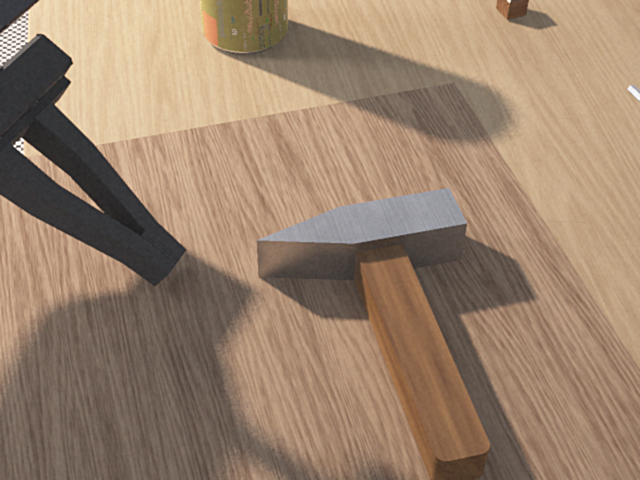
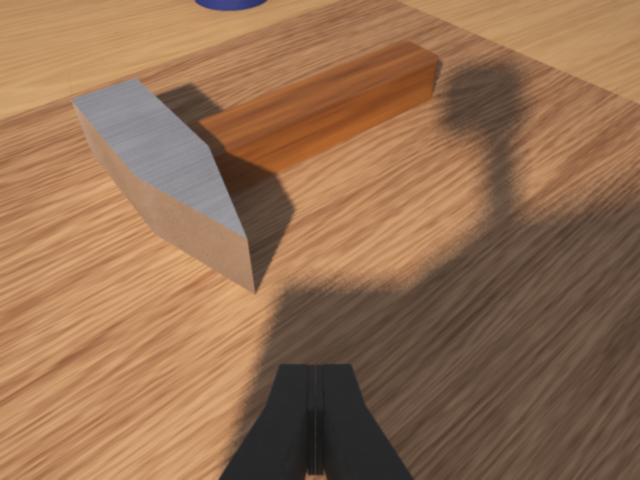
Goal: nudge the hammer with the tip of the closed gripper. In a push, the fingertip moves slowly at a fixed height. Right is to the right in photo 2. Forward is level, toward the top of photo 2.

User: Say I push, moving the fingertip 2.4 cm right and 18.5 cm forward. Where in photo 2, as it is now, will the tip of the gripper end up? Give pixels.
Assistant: (360, 81)

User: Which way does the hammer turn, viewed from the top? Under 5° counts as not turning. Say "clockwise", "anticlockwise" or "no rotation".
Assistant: anticlockwise

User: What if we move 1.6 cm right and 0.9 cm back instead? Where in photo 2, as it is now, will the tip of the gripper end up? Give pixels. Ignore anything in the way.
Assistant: (370, 422)

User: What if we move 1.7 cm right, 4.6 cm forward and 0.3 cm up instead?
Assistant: (362, 269)
